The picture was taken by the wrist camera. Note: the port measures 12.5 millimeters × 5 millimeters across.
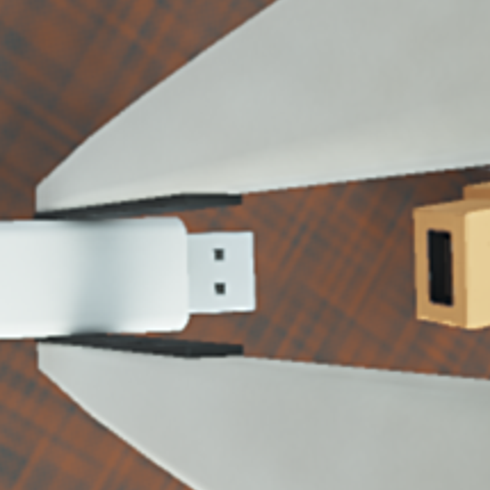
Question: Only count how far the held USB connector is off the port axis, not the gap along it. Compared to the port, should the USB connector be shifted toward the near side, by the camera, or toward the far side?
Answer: Toward the far side, 2.2 mm.
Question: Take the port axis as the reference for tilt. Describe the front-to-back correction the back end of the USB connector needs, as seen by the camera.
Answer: Leaning toward the camera
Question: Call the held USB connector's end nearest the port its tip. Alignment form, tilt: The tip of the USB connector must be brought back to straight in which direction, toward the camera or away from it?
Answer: The tip must be brought back 6° away from the camera.
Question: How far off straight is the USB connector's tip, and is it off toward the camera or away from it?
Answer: 6°, toward the camera
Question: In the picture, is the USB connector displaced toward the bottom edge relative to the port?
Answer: No
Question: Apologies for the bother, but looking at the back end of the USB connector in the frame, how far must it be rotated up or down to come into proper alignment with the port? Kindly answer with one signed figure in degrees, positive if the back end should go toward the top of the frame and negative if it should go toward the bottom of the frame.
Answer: -8°
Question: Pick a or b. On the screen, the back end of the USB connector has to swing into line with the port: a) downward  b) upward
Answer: a
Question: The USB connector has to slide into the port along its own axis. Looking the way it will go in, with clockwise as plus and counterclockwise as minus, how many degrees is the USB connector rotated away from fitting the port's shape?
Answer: -8°
